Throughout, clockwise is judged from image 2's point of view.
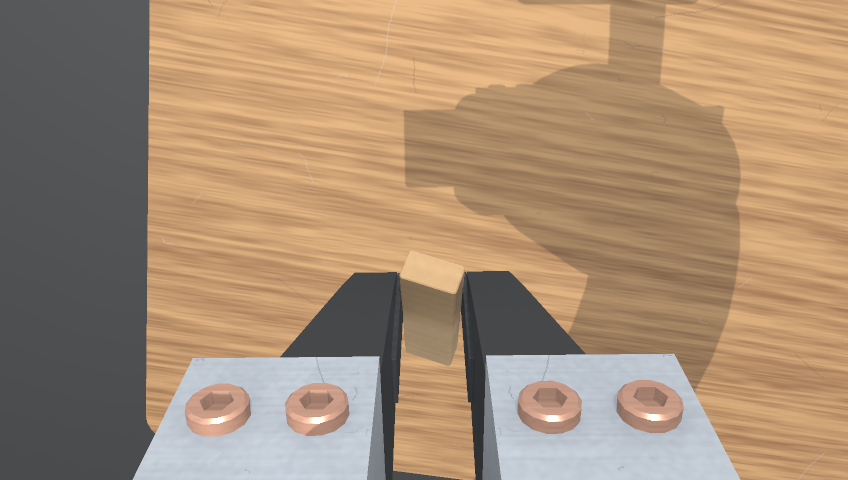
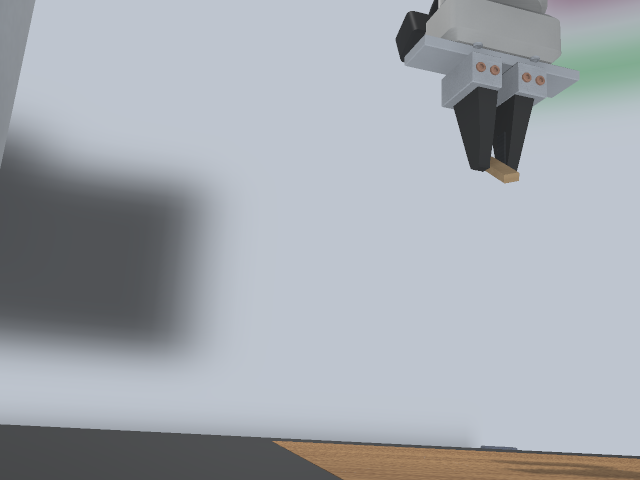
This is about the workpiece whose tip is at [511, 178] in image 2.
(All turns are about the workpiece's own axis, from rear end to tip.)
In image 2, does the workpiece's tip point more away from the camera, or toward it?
Toward

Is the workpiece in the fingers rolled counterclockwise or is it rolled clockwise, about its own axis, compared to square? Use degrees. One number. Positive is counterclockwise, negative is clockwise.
19
